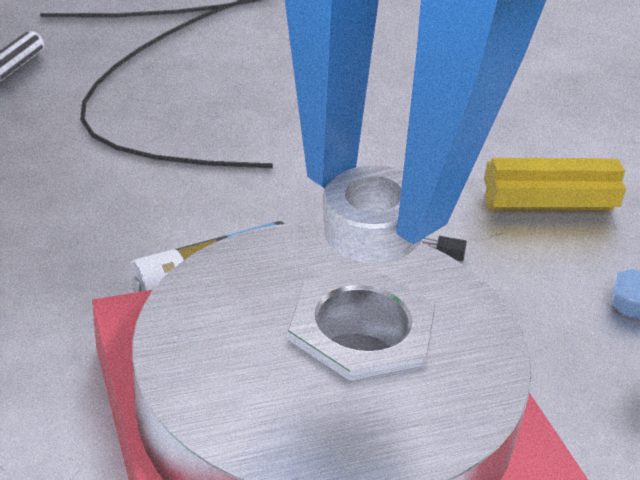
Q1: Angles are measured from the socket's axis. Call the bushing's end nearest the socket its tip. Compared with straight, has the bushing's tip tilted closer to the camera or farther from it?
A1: Farther from the camera.

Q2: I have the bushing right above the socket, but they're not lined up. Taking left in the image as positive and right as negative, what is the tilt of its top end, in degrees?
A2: 6°

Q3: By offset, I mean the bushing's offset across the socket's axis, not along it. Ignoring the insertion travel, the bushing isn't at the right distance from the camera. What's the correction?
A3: Move it farther from the camera.
